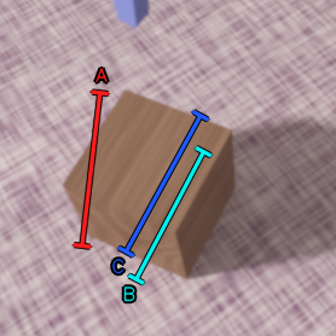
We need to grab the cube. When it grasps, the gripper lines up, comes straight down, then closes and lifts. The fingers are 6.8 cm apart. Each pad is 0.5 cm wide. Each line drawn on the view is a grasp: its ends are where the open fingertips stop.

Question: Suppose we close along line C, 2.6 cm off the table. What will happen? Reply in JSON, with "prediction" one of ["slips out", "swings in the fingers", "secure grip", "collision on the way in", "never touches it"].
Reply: {"prediction": "secure grip"}
